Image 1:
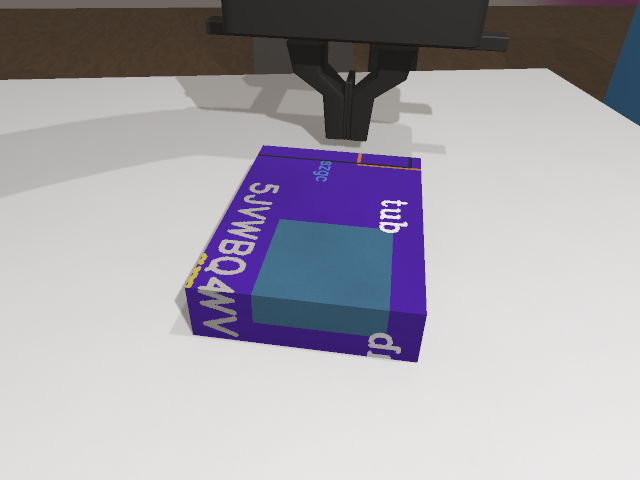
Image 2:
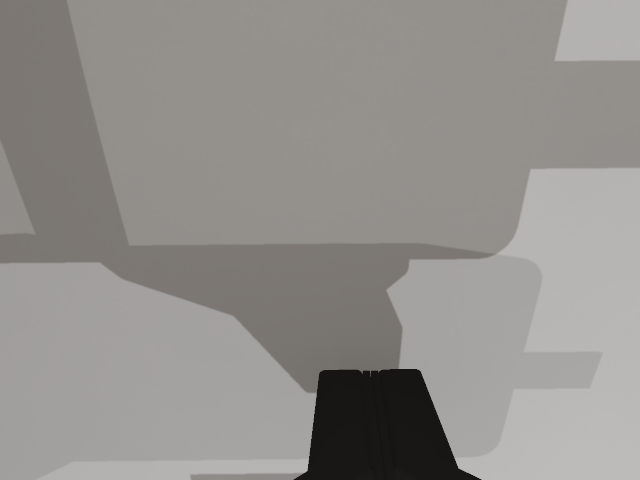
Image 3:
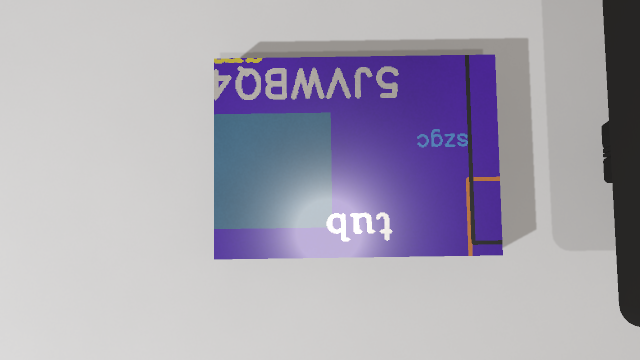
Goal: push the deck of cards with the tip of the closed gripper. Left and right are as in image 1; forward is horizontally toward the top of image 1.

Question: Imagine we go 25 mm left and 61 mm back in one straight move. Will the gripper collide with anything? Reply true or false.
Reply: true
